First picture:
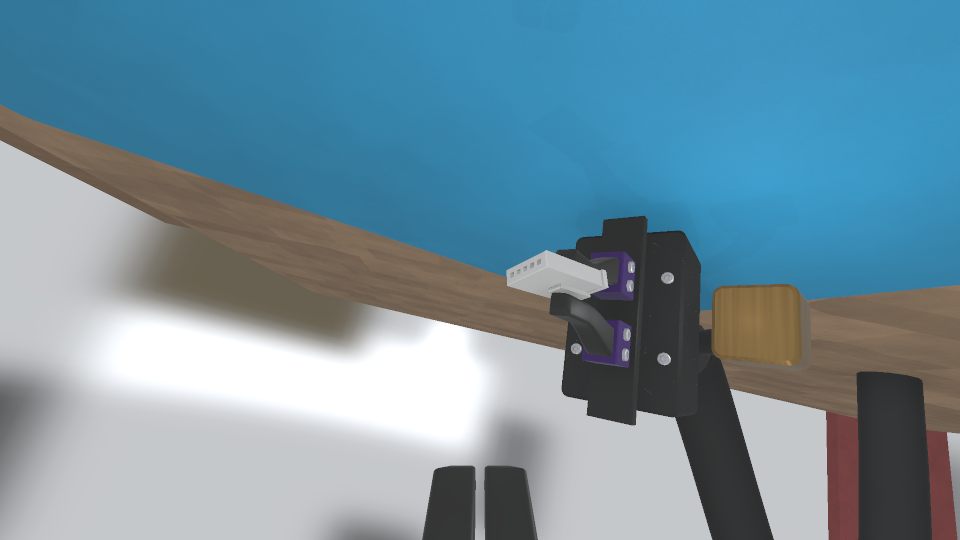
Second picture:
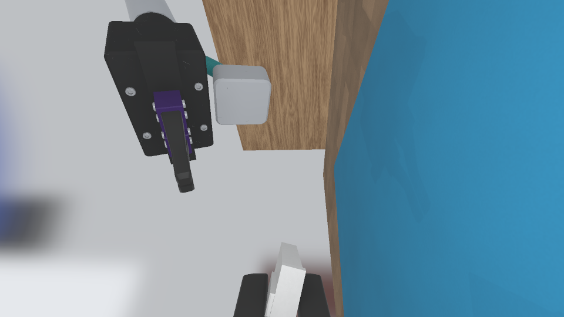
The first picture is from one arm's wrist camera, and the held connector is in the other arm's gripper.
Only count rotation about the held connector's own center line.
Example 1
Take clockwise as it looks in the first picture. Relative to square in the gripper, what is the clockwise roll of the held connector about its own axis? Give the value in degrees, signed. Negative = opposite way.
-14
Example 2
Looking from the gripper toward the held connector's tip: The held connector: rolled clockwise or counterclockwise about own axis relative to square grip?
Clockwise
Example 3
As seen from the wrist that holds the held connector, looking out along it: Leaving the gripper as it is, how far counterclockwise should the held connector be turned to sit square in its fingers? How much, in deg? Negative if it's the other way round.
14
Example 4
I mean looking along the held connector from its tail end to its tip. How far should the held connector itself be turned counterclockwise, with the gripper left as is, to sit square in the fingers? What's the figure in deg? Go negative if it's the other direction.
14
